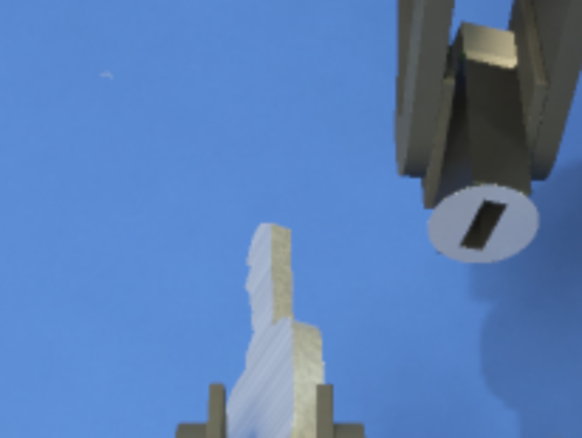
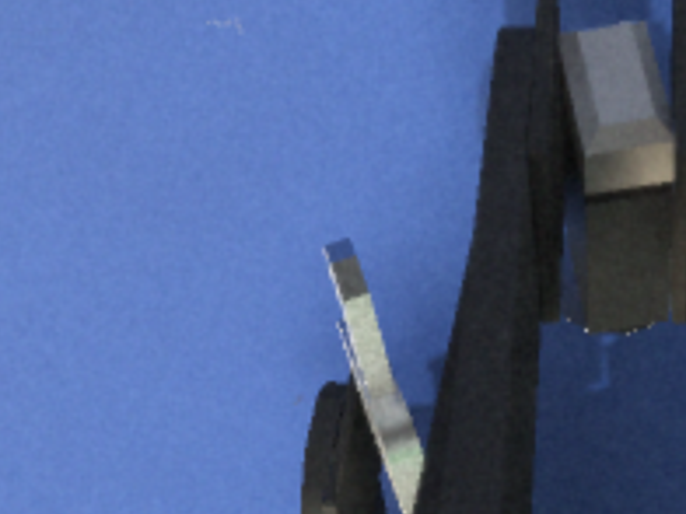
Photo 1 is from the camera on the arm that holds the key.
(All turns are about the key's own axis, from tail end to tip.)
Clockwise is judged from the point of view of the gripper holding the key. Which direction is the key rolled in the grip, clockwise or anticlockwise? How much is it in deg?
clockwise, 25 degrees

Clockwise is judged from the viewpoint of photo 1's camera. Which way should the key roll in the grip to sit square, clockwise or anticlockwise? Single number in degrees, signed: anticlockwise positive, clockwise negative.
25

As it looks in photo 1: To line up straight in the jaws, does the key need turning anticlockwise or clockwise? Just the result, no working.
anticlockwise
